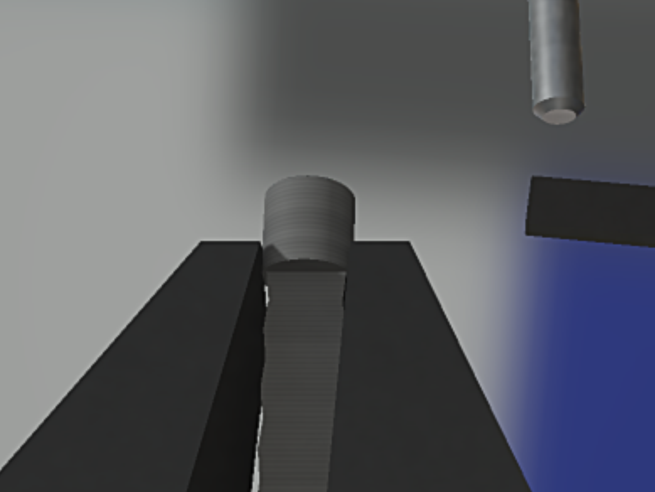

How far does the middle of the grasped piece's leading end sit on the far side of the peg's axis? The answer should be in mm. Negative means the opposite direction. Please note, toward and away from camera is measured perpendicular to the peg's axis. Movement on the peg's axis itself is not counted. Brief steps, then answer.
Leading end at x=310, y=196, peg at x=559, y=116
Gap along the axis ≈ 3.7 mm
Pushed straight on, it lands at x=311, y=165
Its miss has a component of 44.3 px further from the camera
Scale that way ≈ 4.14 px/mm
Offset = 44.3 / 4.14 = 10.7 mm
Final answer: +10.7
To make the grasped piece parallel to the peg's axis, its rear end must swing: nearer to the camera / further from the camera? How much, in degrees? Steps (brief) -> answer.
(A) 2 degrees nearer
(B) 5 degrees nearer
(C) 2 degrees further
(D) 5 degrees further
If it were straight, the grasped piece would be seen about 67° from end-on
It's seen about 62° from end-on
Its rear end leans 67 - 62 = 5° nearer to the camera, so its leading end points further from the camera
Final answer: D
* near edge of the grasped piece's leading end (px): x=305, y=174
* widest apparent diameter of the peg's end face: 34 px
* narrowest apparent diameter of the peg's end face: 15 px
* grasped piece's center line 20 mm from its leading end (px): x=304, y=370
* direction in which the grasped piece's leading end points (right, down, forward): [0.00, -0.91, 0.41]
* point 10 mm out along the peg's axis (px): x=563, y=209
